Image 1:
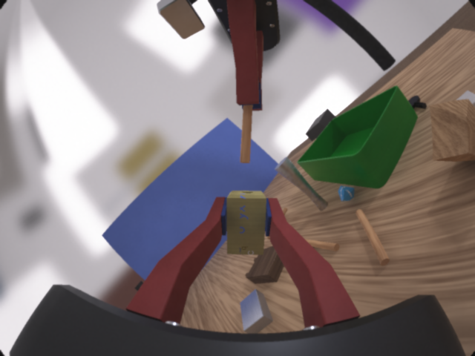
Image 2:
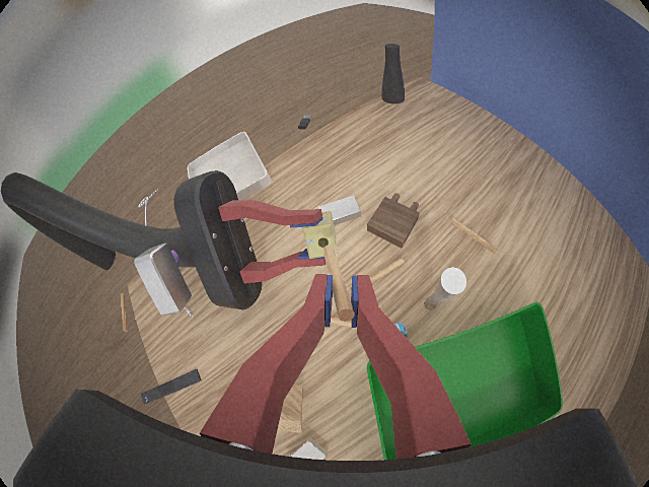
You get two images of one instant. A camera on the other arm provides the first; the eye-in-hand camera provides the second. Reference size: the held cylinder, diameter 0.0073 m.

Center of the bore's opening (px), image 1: (247, 192)
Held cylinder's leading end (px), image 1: (244, 162)
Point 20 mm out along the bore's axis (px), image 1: (248, 164)
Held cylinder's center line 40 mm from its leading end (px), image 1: (247, 111)
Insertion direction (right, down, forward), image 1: [-0.01, 1.00, 0.08]
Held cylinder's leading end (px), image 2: (328, 249)
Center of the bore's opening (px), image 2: (323, 243)
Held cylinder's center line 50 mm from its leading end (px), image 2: (339, 290)
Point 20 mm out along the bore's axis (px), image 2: (322, 253)
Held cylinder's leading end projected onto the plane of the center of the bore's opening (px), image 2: (328, 239)
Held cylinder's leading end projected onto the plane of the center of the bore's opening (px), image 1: (244, 191)

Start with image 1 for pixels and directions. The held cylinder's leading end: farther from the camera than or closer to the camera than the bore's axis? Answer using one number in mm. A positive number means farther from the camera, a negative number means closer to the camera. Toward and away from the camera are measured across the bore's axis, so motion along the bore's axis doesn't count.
4.8

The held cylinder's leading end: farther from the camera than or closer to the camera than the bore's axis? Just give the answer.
Farther

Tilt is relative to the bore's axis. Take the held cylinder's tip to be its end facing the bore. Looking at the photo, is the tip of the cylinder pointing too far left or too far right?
It's pointing too far left.

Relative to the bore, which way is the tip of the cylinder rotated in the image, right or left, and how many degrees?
Left, 2 degrees

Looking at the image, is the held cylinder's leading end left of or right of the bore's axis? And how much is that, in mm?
Left, 2.5 mm

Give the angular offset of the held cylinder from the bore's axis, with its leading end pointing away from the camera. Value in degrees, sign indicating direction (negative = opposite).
-7
